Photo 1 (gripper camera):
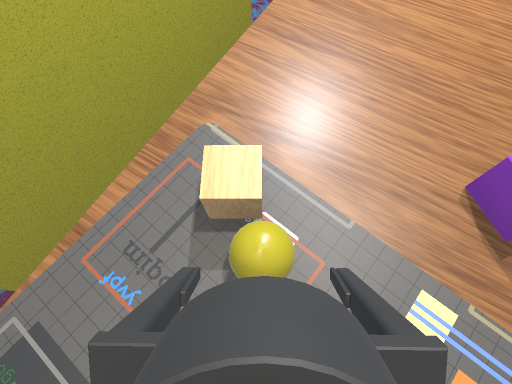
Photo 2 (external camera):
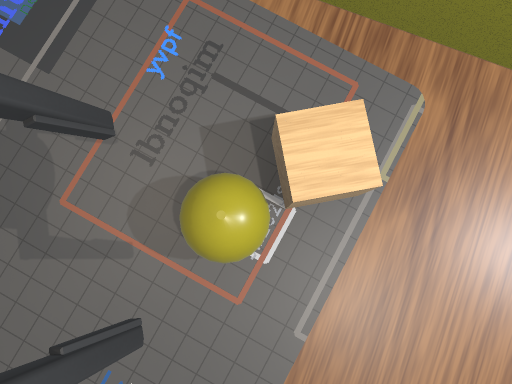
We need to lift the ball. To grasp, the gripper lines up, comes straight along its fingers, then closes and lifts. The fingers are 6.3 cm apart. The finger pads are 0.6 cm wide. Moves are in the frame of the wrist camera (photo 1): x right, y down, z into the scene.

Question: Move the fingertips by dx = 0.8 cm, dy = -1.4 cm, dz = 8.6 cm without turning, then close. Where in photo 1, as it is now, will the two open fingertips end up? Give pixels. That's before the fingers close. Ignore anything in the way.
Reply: [230, 224] and [312, 224]

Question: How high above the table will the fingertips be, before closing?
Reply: 4.5 cm

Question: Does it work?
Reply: No

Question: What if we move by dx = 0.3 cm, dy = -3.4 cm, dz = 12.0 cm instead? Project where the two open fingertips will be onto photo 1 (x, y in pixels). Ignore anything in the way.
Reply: [228, 198] and [299, 198]

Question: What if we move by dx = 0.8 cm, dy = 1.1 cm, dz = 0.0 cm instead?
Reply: [217, 294] and [347, 295]
